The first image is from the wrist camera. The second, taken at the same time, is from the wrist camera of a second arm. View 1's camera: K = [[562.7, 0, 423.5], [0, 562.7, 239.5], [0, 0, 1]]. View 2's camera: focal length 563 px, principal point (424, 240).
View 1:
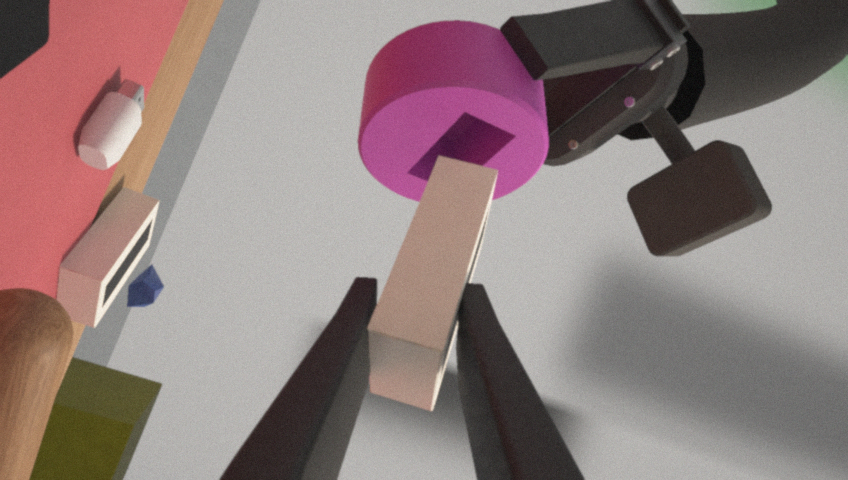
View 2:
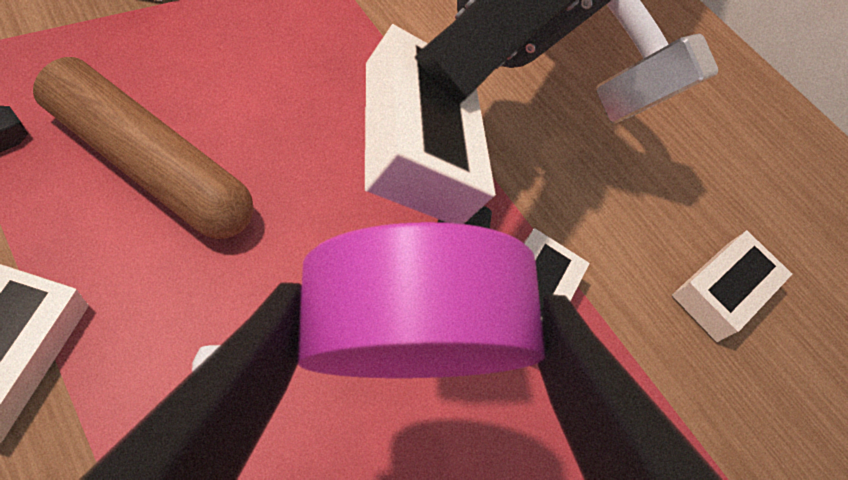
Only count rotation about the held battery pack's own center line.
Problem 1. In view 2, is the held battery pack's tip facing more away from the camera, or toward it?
Toward

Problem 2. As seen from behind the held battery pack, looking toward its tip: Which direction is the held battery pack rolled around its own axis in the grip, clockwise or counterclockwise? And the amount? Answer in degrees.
Clockwise, 1 degree
